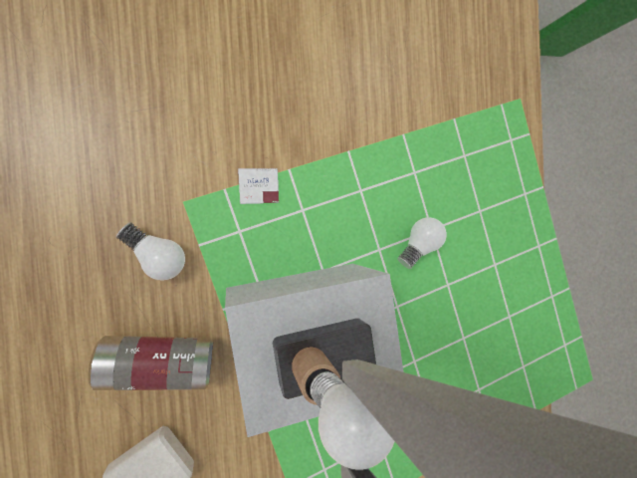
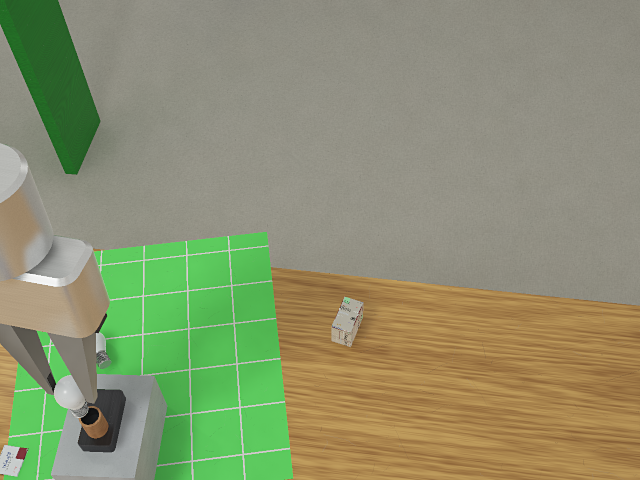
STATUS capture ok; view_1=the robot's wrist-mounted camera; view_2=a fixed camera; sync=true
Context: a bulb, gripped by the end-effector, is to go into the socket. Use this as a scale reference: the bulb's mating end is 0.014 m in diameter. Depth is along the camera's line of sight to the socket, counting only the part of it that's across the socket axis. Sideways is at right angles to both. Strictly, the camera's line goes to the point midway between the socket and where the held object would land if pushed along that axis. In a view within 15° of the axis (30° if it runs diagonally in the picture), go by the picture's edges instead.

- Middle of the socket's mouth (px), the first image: (321, 385)
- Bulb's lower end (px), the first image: (325, 387)
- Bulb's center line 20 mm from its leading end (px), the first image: (344, 409)
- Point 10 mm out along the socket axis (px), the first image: (327, 395)
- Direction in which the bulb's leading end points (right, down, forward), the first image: [-0.35, -0.02, 0.94]
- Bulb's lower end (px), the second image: (80, 411)
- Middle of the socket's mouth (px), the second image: (89, 416)
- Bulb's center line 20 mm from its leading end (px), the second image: (74, 398)
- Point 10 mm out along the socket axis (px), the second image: (86, 411)
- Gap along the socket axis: 12.0 mm
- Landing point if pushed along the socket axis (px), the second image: (84, 417)
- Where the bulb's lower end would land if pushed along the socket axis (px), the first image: (318, 376)
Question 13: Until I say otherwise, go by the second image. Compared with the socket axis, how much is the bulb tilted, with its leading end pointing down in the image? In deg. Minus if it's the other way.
+6
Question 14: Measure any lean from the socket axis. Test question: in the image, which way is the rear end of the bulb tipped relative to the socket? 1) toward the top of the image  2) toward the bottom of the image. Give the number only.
1
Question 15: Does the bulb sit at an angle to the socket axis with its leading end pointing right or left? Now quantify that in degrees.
1° left
